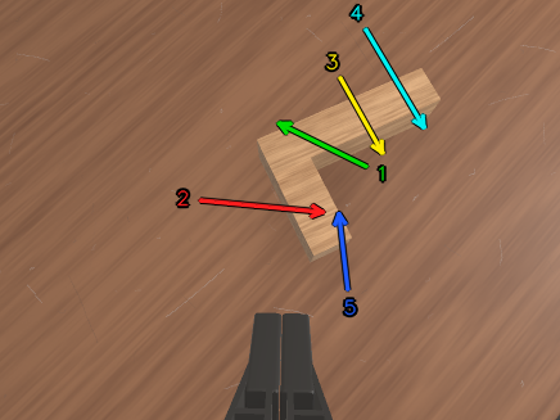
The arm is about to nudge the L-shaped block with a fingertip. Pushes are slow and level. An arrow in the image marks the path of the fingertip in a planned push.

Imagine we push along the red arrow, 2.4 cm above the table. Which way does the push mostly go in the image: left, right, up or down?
right

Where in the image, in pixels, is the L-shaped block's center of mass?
[335, 155]

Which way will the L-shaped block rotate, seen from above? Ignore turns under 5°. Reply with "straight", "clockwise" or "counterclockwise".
counterclockwise
